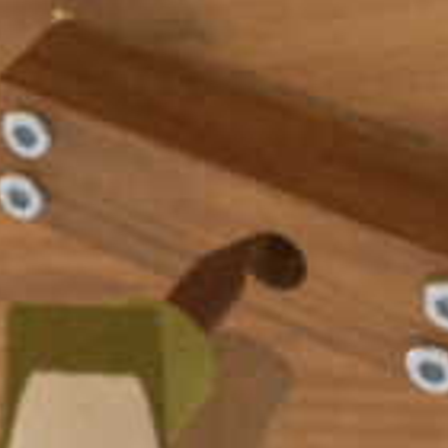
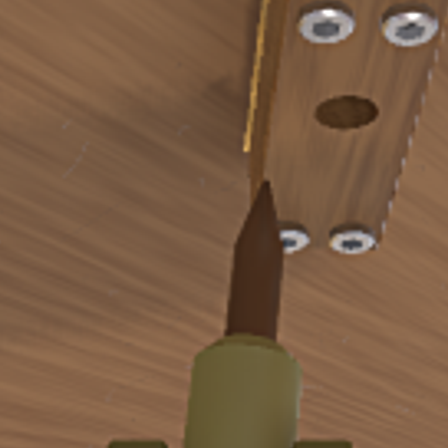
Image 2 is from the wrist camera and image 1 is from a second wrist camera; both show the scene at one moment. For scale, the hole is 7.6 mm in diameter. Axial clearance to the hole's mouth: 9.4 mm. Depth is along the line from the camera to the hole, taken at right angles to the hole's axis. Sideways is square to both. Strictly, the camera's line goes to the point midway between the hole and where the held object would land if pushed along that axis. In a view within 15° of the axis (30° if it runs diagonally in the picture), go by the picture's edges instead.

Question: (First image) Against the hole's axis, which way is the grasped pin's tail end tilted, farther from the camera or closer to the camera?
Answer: closer

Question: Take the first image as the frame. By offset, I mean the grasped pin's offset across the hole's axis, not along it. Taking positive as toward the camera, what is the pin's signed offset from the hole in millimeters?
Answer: +9.1 mm

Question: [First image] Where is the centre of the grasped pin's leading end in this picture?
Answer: (251, 239)

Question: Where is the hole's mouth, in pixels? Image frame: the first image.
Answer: (274, 261)

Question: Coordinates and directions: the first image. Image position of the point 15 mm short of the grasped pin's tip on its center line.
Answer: (190, 312)

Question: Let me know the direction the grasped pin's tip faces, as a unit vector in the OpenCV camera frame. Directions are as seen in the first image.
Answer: [0.46, -0.34, 0.82]

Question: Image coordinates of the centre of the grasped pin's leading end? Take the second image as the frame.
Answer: (266, 181)

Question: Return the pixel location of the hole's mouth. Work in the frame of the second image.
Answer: (346, 113)

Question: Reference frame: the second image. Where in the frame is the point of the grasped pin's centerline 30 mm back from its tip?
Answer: (241, 433)

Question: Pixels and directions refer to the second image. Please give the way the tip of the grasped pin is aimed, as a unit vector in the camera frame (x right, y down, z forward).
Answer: [0.10, -0.85, 0.52]

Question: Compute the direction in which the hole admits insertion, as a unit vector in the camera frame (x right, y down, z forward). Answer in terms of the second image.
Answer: [0.00, -0.85, 0.53]

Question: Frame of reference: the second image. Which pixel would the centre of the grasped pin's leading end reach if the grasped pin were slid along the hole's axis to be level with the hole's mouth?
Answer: (265, 112)

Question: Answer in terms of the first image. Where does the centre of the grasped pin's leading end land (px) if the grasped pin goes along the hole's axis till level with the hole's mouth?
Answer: (285, 191)
